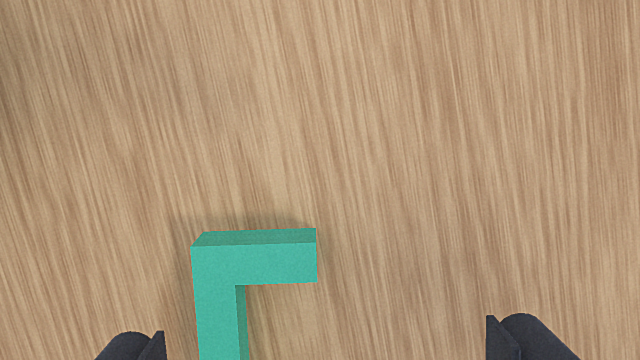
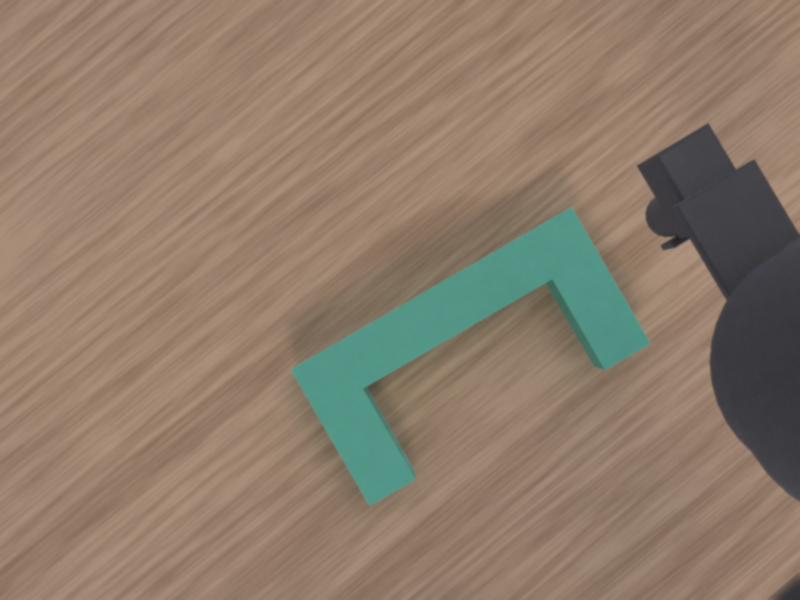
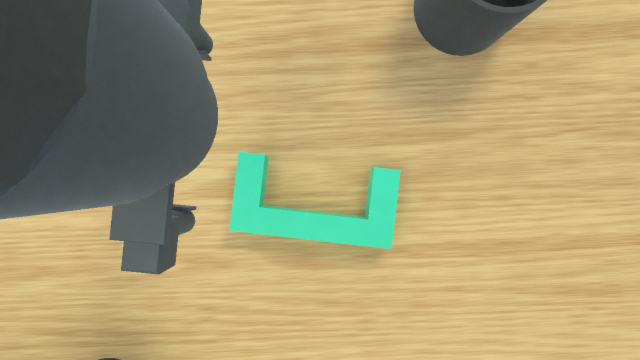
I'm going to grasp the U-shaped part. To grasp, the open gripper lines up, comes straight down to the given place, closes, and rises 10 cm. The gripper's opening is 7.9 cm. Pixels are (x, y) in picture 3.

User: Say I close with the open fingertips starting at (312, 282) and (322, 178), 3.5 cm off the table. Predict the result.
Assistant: The fingers miss it, and close on air.
